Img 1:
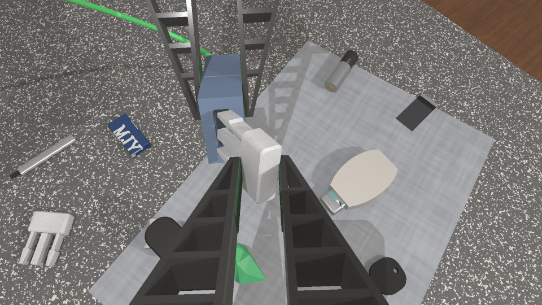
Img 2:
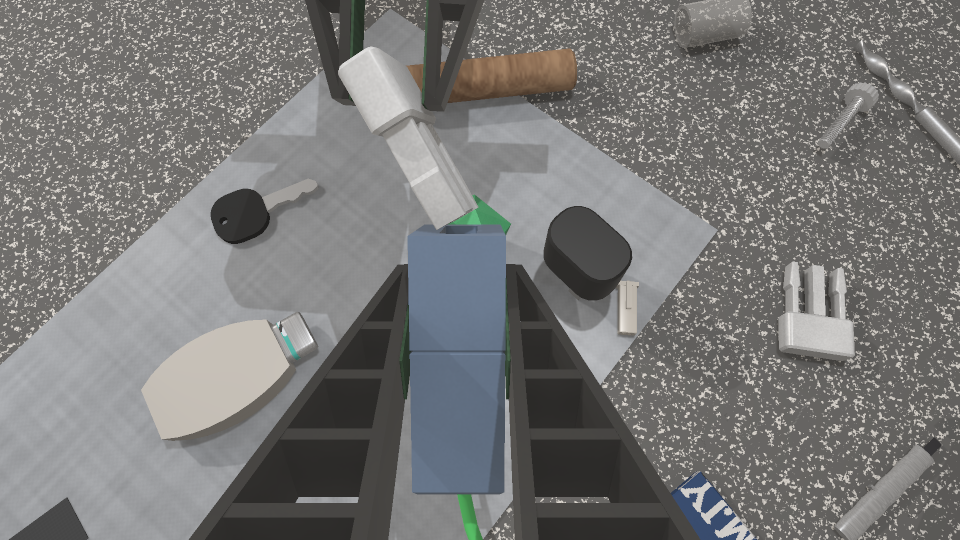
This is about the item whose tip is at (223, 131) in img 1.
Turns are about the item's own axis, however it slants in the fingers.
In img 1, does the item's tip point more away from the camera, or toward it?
Away
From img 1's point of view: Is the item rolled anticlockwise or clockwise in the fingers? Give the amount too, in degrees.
Clockwise, 9 degrees
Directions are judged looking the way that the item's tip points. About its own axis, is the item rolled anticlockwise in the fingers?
No
